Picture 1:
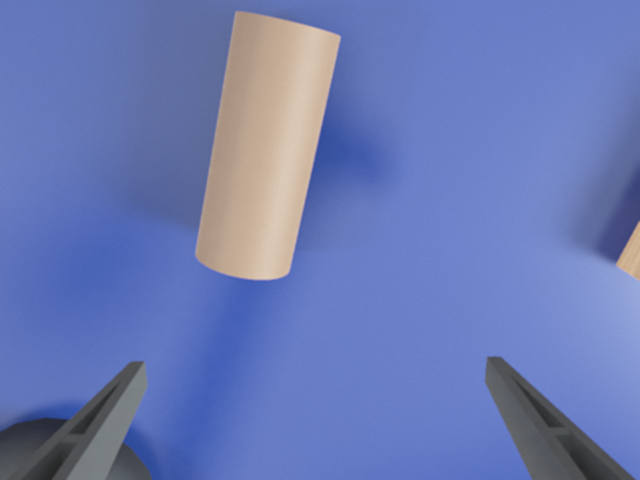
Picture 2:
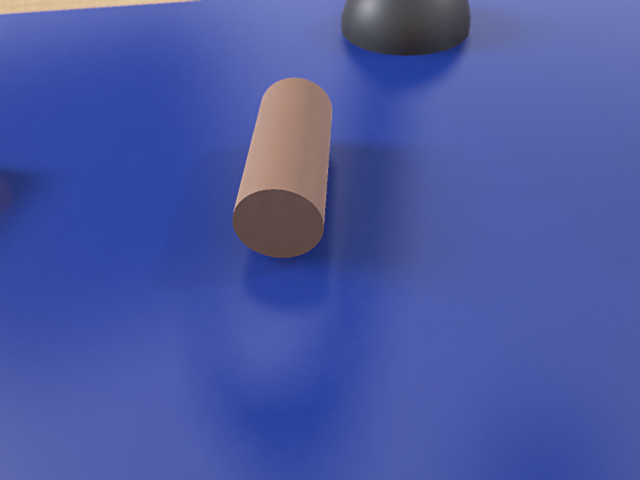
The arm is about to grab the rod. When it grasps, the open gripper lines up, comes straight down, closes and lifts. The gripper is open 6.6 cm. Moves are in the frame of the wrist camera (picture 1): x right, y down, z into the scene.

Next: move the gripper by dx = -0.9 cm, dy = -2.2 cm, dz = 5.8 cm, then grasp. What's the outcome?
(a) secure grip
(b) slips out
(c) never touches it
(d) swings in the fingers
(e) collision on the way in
b

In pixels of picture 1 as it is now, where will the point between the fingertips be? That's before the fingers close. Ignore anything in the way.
(287, 250)
